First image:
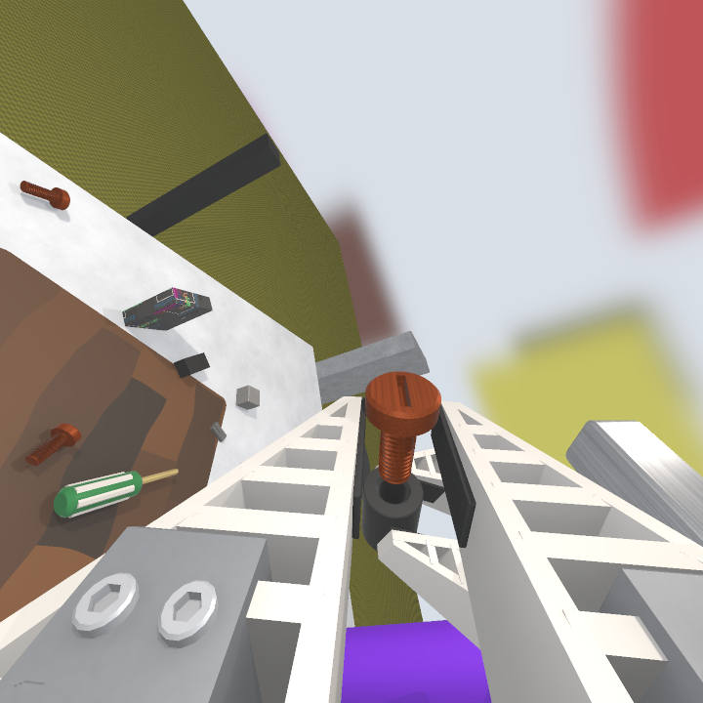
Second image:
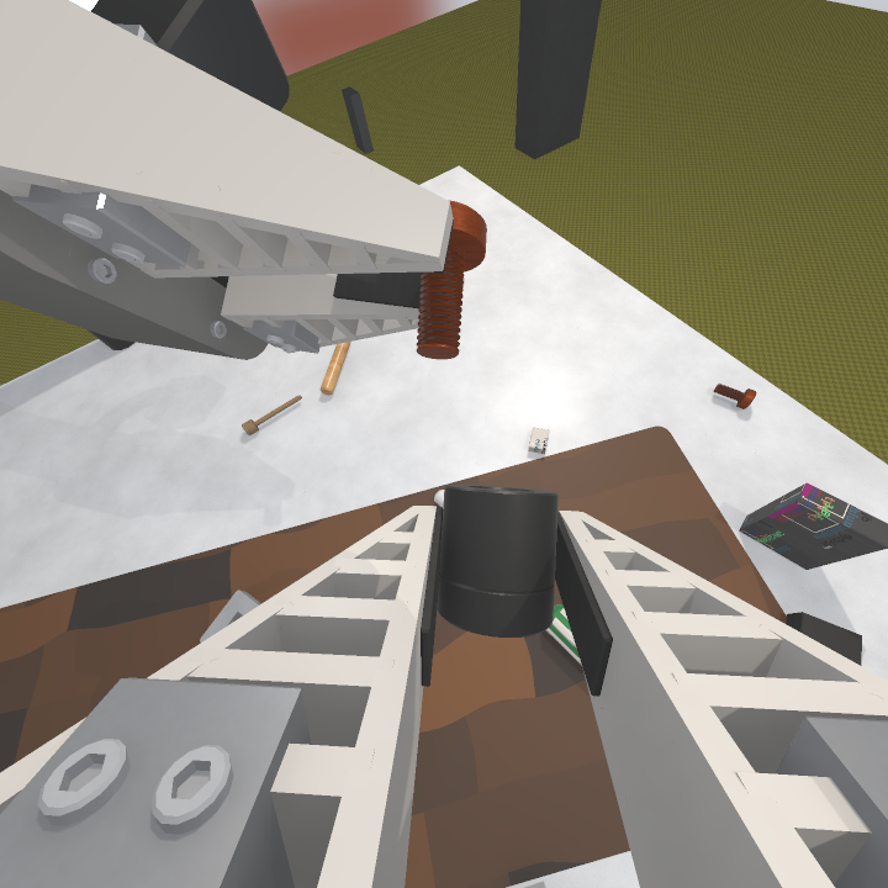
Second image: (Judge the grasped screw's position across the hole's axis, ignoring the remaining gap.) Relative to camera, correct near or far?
Near
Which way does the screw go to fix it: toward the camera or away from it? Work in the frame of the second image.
Toward the camera, 3.6 mm.
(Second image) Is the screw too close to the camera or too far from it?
Too far
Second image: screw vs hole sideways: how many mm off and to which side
15.4 mm, left
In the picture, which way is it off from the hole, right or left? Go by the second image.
left
